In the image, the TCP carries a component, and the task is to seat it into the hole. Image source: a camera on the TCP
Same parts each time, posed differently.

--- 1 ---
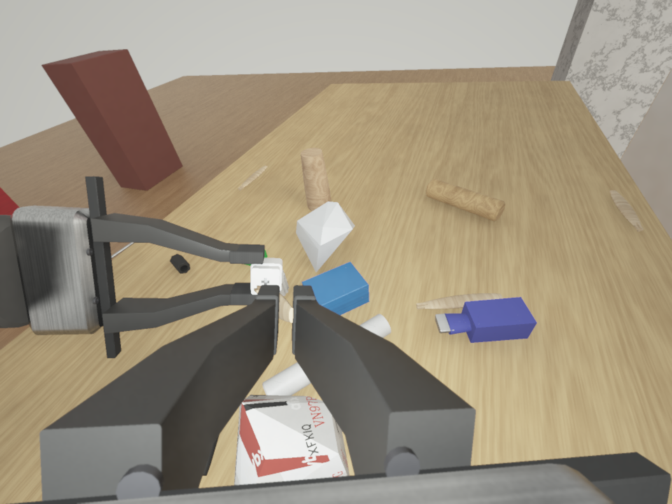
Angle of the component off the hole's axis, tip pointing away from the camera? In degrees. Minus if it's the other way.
+16
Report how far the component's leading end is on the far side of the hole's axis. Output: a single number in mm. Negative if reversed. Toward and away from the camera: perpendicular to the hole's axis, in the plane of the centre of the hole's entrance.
+2.6
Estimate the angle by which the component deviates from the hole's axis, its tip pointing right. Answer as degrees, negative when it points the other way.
-13
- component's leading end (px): (257, 289)
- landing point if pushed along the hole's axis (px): (259, 283)

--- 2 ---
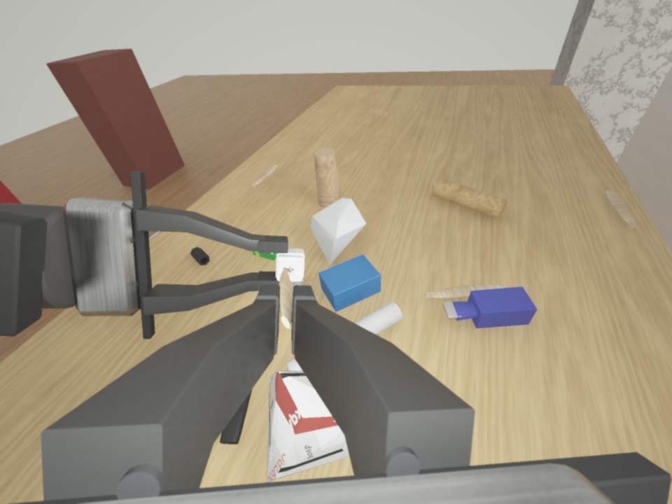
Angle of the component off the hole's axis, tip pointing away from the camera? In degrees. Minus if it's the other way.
0
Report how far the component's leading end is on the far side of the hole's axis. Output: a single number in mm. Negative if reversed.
-7.1
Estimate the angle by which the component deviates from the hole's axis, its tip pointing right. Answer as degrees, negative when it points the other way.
0
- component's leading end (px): (286, 270)
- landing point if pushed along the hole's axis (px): (286, 260)

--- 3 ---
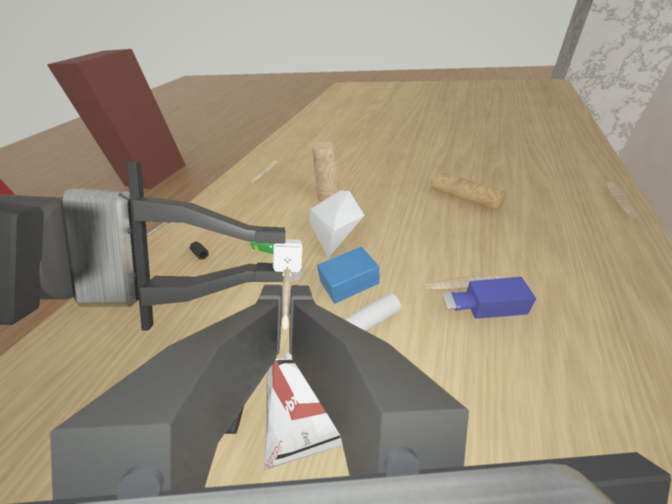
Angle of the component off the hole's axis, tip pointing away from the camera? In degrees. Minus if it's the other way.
0
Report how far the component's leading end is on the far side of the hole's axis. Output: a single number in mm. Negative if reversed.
0.0
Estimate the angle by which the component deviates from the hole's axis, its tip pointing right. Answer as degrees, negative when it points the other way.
0
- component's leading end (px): (287, 270)
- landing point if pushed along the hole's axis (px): (287, 259)

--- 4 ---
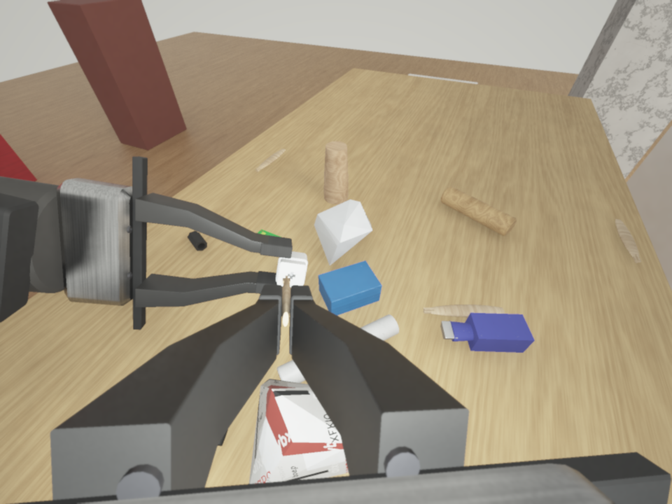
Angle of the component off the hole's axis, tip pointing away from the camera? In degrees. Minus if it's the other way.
+10
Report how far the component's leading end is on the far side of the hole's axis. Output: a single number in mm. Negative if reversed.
-4.3
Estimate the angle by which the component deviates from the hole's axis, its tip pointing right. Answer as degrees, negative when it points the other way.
-1
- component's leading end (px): (286, 279)
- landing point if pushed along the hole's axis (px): (286, 270)

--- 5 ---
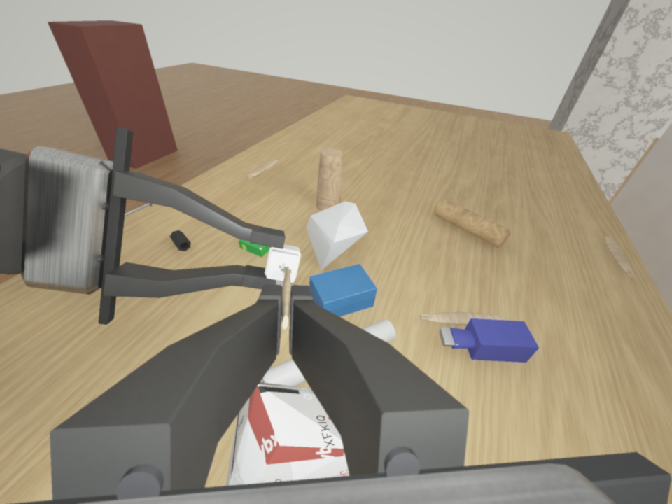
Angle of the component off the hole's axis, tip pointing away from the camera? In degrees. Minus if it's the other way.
-1
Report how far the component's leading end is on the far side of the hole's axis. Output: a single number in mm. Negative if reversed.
+2.0
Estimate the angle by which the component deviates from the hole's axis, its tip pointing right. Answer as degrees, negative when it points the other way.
+2
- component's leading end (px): (287, 270)
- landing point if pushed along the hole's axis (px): (287, 269)

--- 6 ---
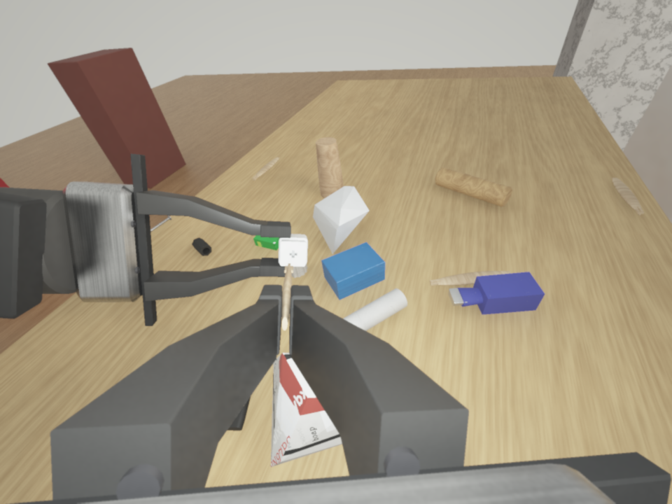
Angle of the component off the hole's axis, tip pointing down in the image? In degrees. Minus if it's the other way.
-2
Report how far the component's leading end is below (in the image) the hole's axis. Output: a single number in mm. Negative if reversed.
+2.5
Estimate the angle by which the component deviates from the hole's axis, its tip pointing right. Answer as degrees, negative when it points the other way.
+1
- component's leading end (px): (289, 266)
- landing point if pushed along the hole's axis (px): (289, 257)

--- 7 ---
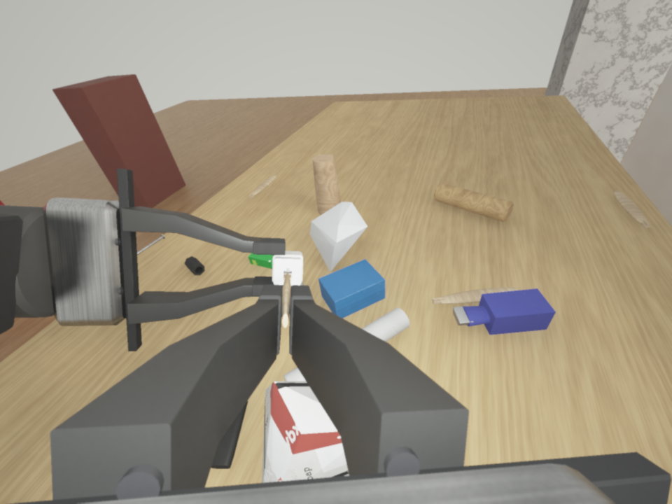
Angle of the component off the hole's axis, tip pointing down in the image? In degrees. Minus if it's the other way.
0
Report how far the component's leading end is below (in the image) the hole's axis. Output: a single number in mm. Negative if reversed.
0.0
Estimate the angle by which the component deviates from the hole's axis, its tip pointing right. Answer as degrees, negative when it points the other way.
0
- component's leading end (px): (287, 275)
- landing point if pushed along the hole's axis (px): (287, 272)

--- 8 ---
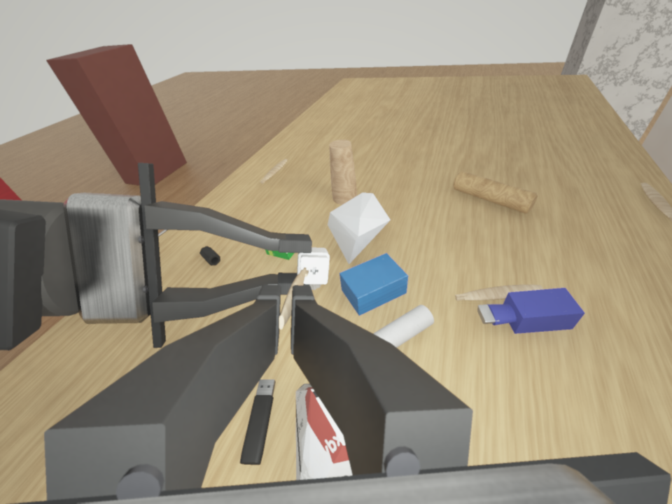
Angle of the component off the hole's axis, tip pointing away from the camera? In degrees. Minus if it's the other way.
+3
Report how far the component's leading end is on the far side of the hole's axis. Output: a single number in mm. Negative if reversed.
-2.2
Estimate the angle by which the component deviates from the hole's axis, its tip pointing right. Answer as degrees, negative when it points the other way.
+10
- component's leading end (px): (305, 270)
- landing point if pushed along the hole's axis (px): (304, 269)
